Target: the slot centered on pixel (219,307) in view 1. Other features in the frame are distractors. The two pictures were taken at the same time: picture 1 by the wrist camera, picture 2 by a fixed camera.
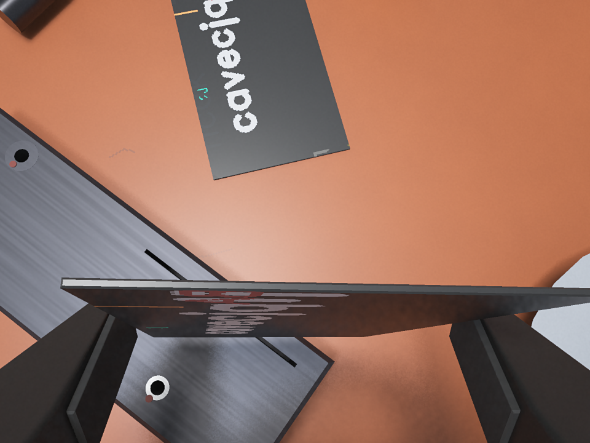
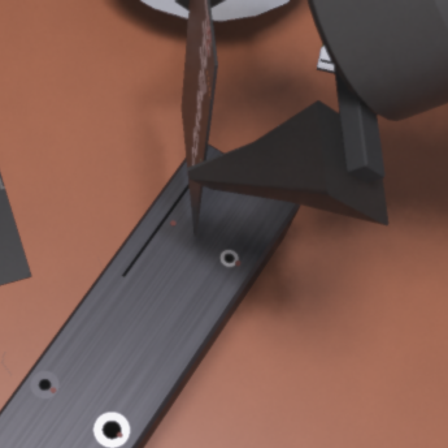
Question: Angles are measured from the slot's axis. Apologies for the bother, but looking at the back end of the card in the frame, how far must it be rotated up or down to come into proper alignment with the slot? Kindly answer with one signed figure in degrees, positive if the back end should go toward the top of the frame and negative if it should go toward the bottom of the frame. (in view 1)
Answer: -3°
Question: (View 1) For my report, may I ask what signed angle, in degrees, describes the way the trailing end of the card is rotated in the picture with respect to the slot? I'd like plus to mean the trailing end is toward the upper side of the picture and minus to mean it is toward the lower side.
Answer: +3°
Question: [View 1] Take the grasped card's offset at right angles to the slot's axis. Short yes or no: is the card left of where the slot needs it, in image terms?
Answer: No
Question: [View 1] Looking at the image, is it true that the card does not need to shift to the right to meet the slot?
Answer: Yes
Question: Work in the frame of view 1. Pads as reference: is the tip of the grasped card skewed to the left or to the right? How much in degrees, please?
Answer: left, 10°
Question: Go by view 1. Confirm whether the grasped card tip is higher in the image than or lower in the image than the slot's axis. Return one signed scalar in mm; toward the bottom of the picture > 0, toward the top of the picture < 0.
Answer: 7.9
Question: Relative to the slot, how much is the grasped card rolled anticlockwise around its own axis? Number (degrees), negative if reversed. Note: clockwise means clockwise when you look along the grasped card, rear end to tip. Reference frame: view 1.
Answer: 37
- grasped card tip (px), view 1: (261, 335)
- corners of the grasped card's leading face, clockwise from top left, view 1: (159, 333), (357, 333), (357, 337), (159, 337)
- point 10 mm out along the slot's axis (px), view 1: (216, 305)
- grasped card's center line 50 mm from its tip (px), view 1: (298, 319)
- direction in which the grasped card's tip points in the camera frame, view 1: [-0.18, 0.27, 0.95]
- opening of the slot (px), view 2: (165, 218)
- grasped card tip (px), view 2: (188, 170)
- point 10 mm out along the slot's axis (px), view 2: (167, 206)
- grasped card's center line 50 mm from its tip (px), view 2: (198, 75)
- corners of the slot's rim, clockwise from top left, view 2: (202, 164), (205, 166), (126, 275), (123, 273)
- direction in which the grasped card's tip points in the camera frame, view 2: [0.03, 0.45, 0.89]
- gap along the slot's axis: 12.9 mm
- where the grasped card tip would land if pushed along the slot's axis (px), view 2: (184, 187)
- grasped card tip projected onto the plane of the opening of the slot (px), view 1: (261, 335)
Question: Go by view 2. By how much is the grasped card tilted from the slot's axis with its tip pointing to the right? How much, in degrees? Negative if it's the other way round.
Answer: 5
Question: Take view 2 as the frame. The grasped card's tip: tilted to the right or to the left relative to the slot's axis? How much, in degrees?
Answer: right, 5°
